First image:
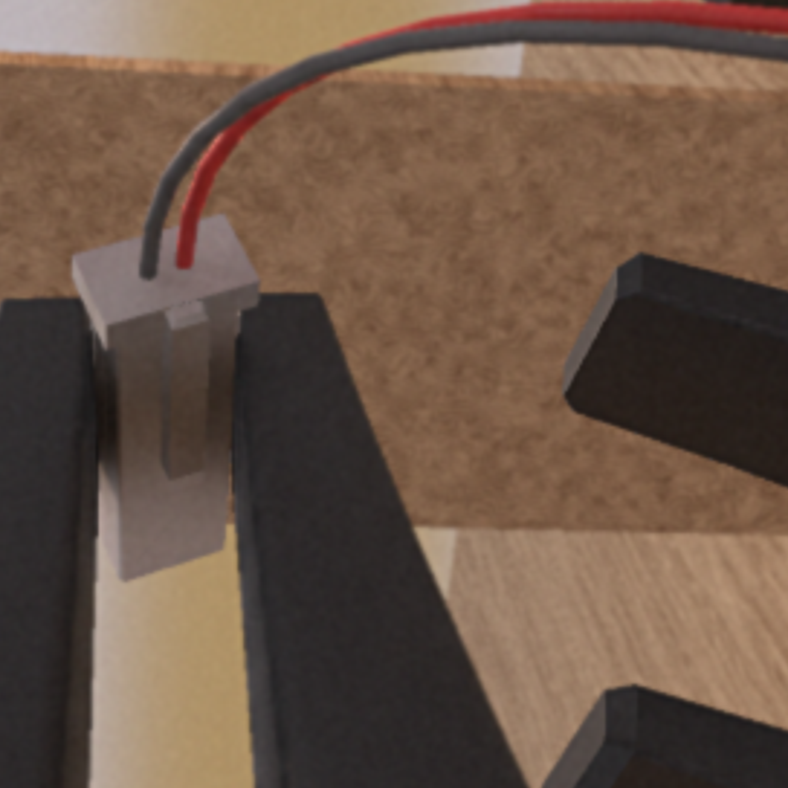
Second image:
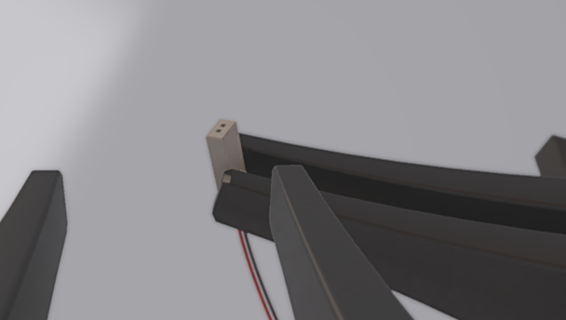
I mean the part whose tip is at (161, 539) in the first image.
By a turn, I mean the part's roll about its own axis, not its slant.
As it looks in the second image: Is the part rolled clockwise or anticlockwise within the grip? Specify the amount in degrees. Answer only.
20° clockwise

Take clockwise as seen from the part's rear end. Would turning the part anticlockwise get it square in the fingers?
no

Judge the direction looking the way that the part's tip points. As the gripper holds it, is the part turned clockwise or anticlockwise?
anticlockwise

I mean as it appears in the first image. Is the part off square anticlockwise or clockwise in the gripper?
anticlockwise
